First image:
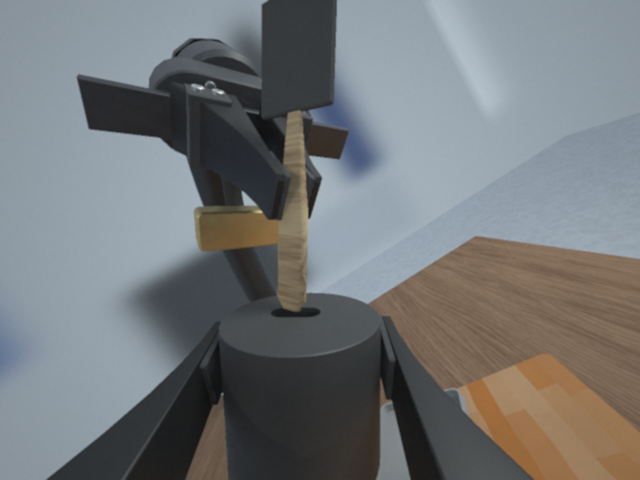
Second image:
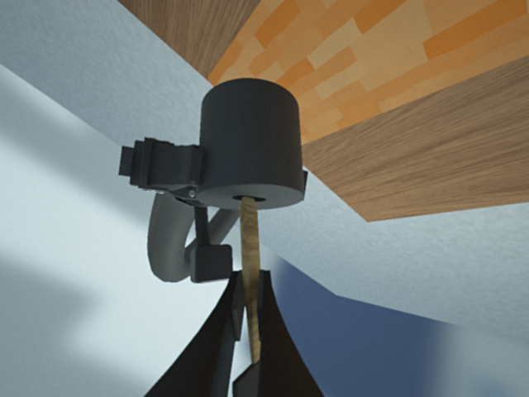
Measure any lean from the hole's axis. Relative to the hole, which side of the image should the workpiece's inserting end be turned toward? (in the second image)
Right
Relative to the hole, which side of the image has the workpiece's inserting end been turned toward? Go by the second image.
Left
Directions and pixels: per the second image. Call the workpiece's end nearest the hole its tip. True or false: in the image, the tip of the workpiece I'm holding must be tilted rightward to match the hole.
True
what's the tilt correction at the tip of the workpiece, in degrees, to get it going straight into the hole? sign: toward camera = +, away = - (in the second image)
-2°
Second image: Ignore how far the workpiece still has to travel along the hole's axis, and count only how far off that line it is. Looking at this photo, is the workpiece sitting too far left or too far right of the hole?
It's sitting too far left.
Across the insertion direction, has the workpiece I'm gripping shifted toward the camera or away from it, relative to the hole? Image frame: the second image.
It has shifted toward the camera.
